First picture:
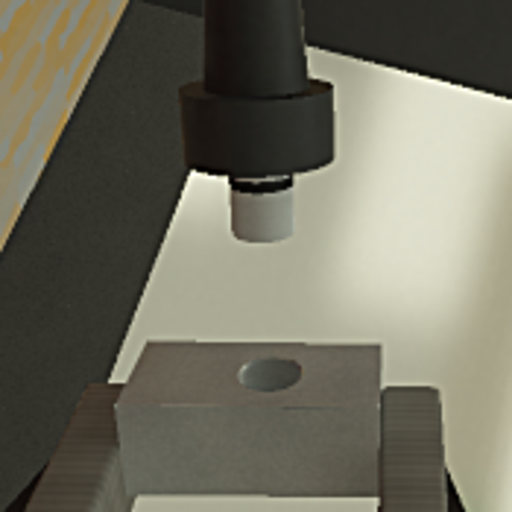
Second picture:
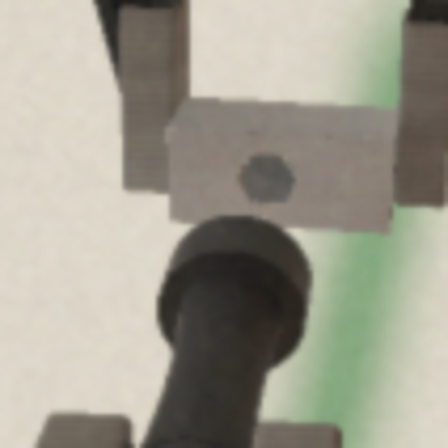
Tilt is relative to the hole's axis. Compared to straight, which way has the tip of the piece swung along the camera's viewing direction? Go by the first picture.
Toward the camera
